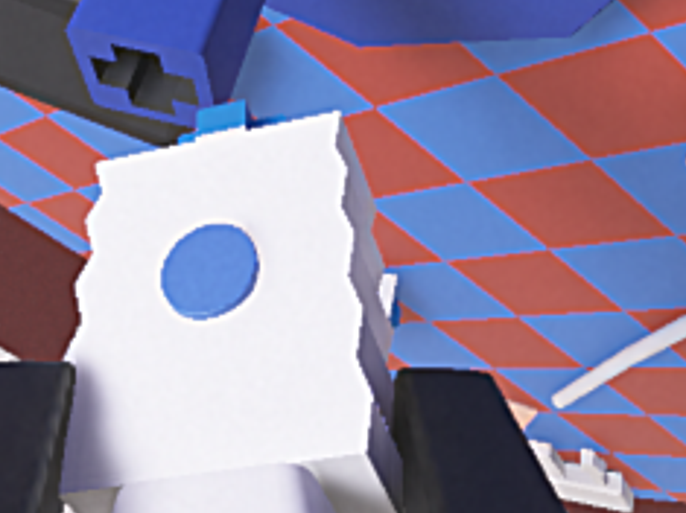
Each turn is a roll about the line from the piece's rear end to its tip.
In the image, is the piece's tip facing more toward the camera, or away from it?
away
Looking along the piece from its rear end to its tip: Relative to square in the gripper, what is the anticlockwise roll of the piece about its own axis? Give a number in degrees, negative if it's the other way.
18
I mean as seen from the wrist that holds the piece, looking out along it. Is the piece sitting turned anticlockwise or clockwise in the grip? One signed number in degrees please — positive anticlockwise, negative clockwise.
18
